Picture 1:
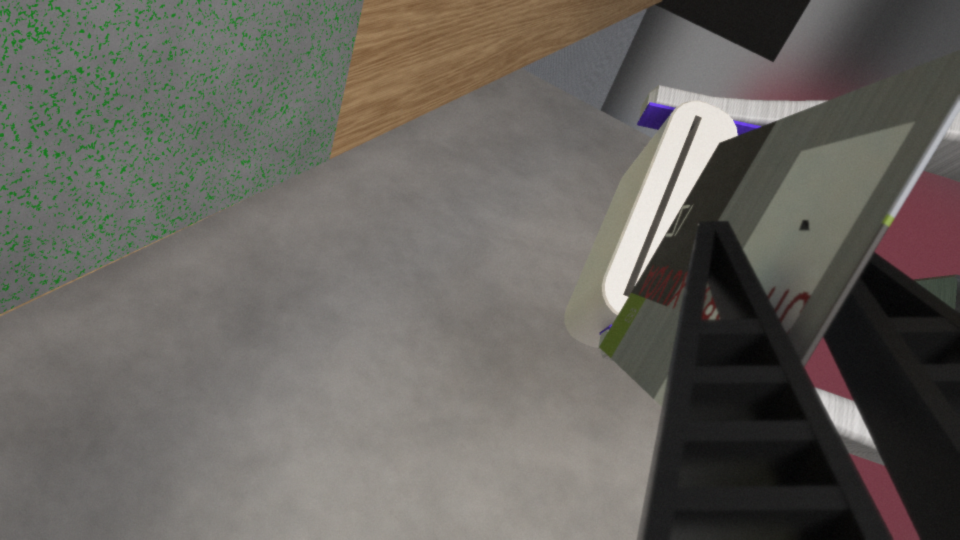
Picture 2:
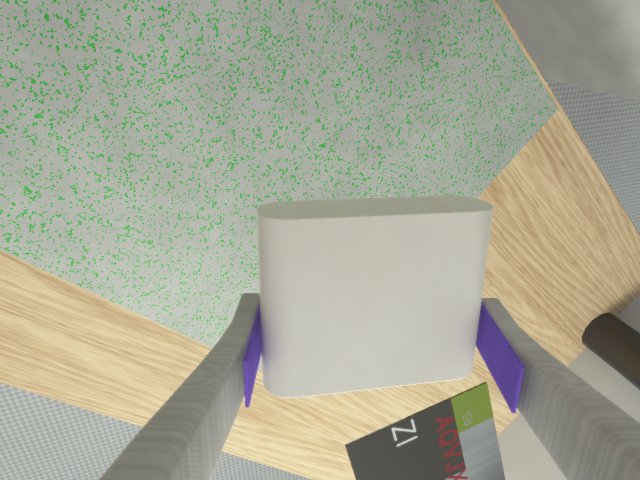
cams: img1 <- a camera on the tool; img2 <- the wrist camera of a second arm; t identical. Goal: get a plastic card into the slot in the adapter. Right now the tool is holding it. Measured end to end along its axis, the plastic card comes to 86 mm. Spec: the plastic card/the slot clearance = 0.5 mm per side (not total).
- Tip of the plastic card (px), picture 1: [660, 246]
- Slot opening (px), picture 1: [663, 203]
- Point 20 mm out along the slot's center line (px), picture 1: [691, 177]
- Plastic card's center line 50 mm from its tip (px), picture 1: [740, 251]
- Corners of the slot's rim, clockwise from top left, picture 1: [695, 116], [701, 119], [630, 296], [623, 293]
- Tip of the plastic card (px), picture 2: [417, 412]
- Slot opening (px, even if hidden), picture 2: [366, 366]
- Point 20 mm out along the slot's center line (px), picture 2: [363, 419]
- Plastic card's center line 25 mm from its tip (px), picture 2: [431, 468]
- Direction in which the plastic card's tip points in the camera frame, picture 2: [-0.26, -0.91, -0.31]
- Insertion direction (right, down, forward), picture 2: [0.01, -0.95, -0.31]
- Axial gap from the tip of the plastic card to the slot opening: 20.8 mm
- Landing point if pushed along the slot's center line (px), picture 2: [422, 358]
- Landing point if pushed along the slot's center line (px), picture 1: [634, 266]
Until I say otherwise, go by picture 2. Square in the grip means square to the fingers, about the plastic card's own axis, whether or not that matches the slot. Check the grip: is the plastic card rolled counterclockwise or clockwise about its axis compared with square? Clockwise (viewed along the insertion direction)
Clockwise
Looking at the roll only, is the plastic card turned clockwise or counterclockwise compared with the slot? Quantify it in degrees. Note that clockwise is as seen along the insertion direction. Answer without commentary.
Clockwise, 5°
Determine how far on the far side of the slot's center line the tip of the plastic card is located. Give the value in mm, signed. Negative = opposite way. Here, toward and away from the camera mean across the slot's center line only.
8.0
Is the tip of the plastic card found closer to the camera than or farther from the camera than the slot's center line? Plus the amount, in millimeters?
Farther, 8.0 mm
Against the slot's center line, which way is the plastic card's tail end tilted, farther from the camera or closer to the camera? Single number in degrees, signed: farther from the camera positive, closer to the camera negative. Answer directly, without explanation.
3
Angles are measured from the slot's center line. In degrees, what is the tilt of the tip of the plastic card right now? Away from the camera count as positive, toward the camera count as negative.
-3°
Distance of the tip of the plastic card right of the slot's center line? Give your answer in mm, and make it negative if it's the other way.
17.7
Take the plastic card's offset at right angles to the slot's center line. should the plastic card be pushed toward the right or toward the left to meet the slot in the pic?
toward the left
